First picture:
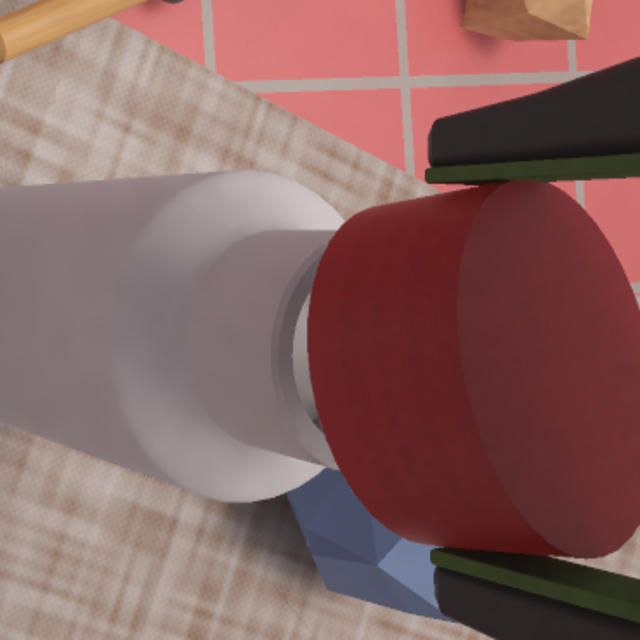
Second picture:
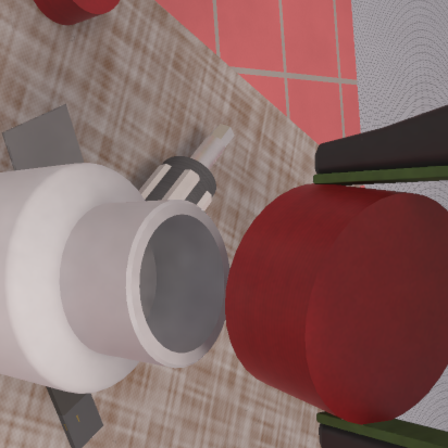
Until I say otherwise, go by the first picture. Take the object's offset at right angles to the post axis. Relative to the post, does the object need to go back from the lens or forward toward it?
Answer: Back from the lens, 11.5 mm.
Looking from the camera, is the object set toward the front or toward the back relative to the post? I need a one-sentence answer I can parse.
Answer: It is set toward the front.
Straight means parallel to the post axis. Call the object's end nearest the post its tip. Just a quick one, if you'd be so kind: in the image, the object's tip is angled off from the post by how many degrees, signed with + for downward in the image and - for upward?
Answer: +12°
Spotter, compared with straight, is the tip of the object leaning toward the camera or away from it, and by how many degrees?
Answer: Toward the camera, 11°
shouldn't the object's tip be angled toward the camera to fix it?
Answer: no
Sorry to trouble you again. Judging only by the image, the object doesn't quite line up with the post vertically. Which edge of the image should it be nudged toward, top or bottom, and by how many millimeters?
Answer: Top, 1.4 mm
